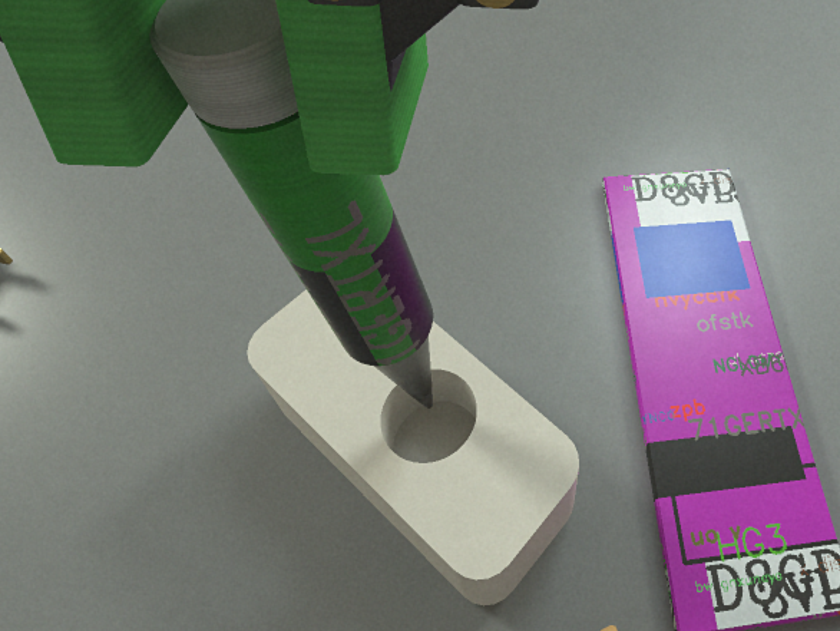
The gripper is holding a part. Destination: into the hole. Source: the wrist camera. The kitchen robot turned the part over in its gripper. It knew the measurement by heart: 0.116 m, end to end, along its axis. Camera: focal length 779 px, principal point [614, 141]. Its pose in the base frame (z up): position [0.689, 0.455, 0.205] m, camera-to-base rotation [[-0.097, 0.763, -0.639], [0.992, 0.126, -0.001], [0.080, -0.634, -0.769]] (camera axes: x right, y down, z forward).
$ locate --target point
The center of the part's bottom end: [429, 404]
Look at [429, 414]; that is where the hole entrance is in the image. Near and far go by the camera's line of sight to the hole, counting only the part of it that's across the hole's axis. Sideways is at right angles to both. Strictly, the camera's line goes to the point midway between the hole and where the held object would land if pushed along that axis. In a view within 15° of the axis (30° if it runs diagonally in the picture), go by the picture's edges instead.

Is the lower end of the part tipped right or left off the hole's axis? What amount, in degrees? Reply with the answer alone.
right, 5°

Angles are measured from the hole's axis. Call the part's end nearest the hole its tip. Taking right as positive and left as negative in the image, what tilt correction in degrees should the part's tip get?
-5°

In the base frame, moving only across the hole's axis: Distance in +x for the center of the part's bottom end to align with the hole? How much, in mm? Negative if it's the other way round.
2

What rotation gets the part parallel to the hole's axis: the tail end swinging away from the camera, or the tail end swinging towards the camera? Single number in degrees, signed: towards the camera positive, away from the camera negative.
3

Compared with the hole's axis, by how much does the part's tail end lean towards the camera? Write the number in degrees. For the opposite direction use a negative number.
-3

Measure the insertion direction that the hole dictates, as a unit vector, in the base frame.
[0.00, 0.00, -1.00]

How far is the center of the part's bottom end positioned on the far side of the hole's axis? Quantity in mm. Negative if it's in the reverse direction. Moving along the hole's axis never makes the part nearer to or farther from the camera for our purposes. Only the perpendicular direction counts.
2

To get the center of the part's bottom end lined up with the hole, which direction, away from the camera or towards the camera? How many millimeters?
towards, 2 mm

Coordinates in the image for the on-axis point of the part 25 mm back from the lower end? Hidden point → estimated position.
[404, 357]

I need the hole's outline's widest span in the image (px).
101 px

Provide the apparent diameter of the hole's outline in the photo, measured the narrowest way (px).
89 px

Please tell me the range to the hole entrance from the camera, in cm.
19.1 cm

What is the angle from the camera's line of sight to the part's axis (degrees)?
25°

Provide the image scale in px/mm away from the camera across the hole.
4.3

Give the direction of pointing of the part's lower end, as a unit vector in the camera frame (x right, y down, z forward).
[0.01, 0.64, 0.77]

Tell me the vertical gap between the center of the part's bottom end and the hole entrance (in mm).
1 mm

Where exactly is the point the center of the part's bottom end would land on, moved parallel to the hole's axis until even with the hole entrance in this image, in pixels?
[429, 406]
